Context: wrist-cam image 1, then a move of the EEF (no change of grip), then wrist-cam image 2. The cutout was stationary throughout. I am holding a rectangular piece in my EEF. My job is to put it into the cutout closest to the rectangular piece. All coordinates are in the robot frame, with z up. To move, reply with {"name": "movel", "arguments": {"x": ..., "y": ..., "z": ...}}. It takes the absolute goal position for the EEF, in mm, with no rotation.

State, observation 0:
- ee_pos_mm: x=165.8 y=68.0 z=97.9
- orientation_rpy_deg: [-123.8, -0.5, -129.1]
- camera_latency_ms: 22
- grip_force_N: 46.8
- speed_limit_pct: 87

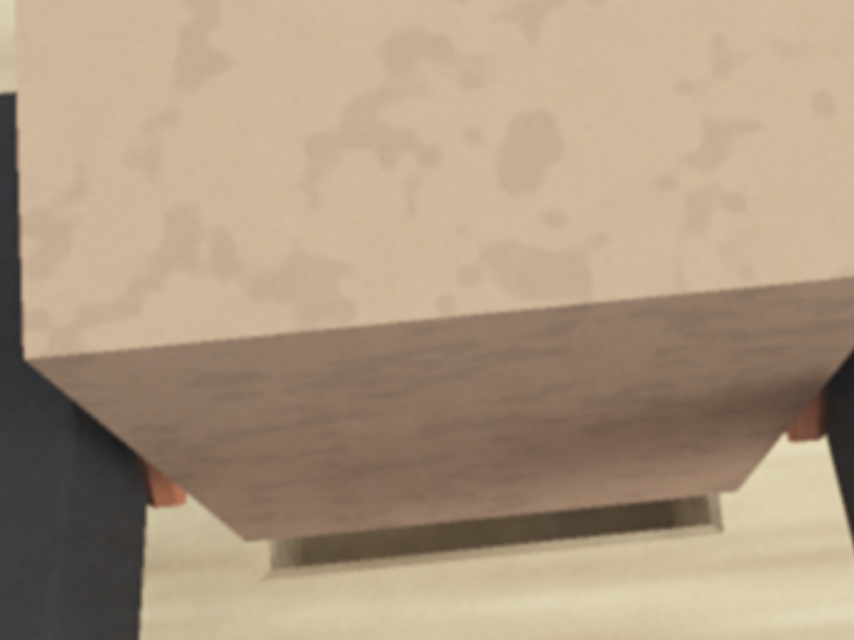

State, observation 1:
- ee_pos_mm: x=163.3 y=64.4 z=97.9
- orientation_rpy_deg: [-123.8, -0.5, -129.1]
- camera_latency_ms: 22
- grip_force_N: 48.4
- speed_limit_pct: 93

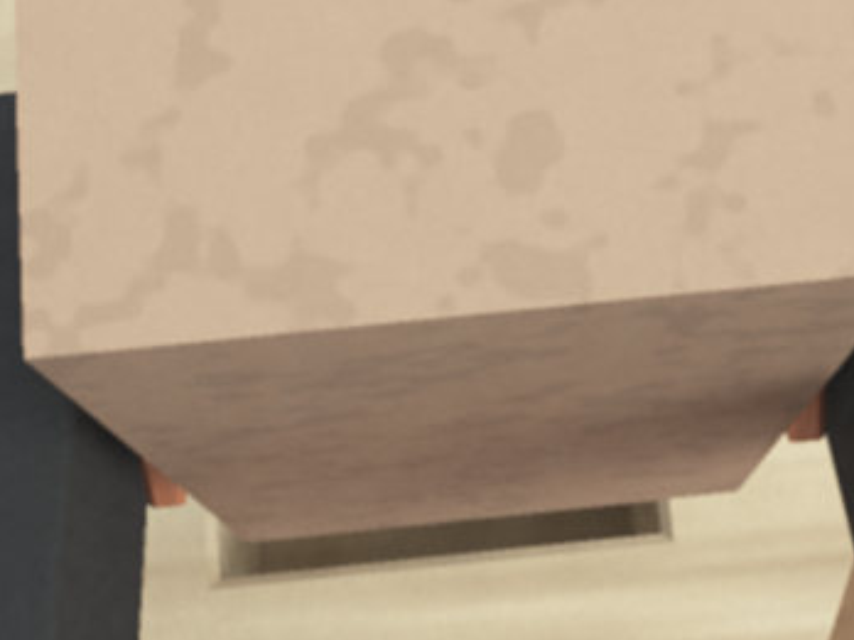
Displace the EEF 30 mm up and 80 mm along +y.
{"name": "movel", "arguments": {"x": 163.3, "y": 144.4, "z": 127.9}}
